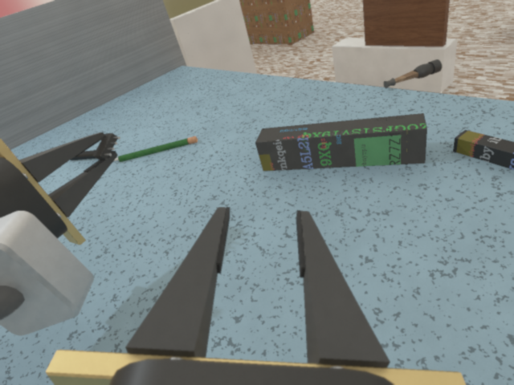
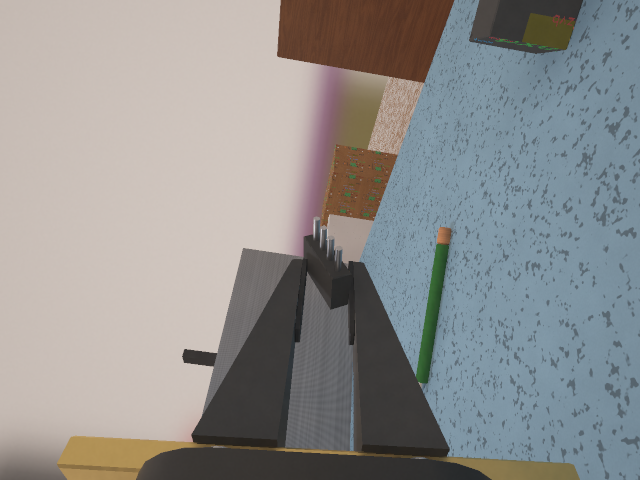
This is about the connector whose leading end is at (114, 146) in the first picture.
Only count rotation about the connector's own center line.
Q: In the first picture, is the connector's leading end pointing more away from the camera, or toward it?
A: Toward
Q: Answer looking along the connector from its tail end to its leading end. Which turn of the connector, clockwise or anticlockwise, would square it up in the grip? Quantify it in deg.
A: Anticlockwise, 26°
